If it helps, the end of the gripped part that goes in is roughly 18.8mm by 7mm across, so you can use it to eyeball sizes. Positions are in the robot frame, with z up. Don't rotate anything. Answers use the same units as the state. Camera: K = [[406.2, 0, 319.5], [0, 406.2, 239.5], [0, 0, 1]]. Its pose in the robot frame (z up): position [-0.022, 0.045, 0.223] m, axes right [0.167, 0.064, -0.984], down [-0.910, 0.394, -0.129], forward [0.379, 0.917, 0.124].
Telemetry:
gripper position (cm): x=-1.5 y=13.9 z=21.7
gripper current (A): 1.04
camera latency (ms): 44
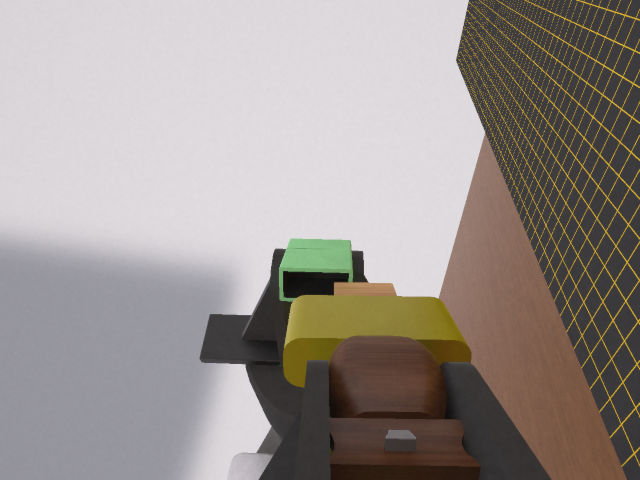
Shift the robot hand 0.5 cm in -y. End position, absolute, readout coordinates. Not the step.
x=-1.5 y=13.4 z=21.7
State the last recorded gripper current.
1.04 A
